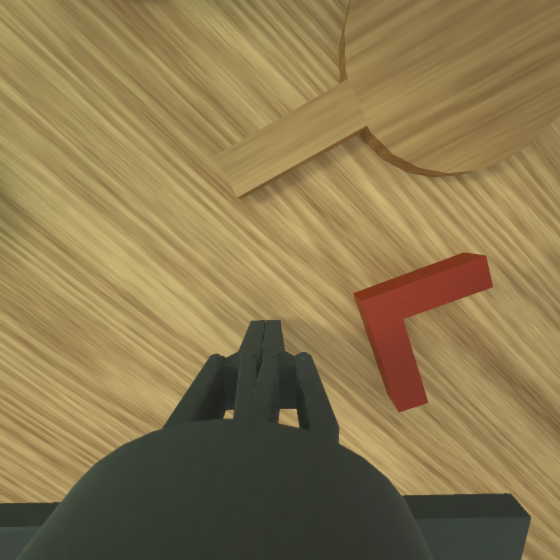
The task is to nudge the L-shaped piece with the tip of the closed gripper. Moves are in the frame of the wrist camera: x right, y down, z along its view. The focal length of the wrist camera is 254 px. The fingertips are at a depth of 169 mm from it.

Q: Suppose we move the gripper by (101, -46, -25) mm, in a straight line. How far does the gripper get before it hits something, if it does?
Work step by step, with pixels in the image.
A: Path of the gripper's tip: (266, 335) to (442, 264)
Height above the table: 15 mm to 30 mm
Nothing is in the way.
Answer: All the way

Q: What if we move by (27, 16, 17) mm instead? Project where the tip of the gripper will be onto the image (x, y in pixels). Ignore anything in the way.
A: (304, 353)

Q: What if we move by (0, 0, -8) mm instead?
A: (265, 338)
